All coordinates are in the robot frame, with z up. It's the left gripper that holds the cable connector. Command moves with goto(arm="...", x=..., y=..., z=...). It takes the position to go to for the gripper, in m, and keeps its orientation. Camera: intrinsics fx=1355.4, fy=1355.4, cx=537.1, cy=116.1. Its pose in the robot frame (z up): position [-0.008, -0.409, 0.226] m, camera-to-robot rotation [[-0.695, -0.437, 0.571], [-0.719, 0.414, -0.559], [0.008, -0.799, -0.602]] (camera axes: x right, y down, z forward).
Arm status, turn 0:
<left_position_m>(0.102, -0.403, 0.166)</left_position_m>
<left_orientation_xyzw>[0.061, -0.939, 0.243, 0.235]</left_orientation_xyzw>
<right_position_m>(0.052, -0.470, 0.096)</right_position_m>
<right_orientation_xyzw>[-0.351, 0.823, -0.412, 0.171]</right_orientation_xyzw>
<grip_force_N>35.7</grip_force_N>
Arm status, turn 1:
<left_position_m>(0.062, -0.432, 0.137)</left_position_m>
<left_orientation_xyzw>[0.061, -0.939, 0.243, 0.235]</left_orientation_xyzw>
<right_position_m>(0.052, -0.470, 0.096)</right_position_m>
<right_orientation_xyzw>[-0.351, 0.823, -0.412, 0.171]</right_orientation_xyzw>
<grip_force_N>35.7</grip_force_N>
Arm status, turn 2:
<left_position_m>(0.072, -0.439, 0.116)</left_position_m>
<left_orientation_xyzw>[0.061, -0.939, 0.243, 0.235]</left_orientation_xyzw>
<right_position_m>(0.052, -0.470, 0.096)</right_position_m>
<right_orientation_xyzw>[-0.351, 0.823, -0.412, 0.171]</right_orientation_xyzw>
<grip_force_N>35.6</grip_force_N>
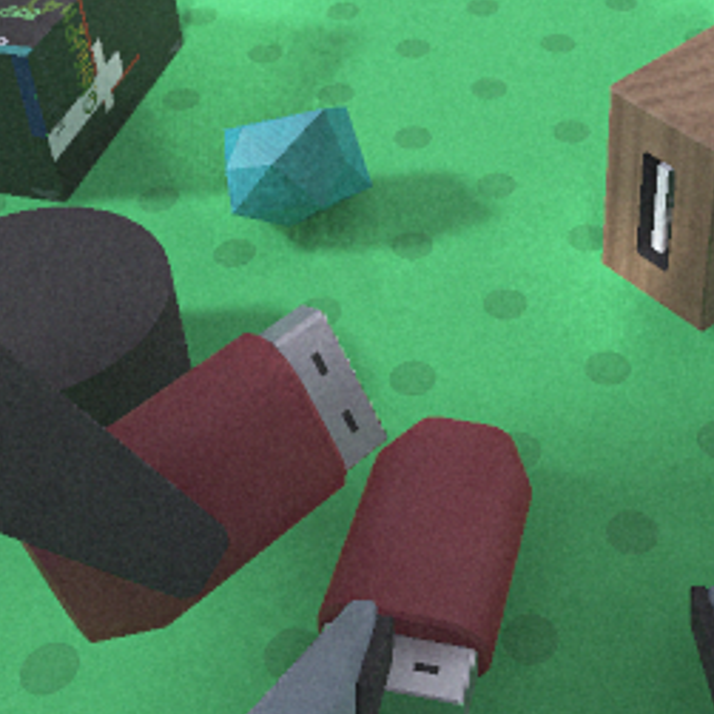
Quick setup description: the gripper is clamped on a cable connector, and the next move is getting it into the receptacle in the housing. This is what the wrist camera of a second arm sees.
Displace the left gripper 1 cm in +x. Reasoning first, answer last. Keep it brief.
Now at (0.072, -0.439, 0.116)
Move by (0.010, 0.000, 0.000)
x: 0.072 + 0.010 = 0.082
y: -0.439 + 0.000 = -0.439
z: 0.116 + 0.000 = 0.116
So: goto(arm="left", x=0.082, y=-0.439, z=0.116)
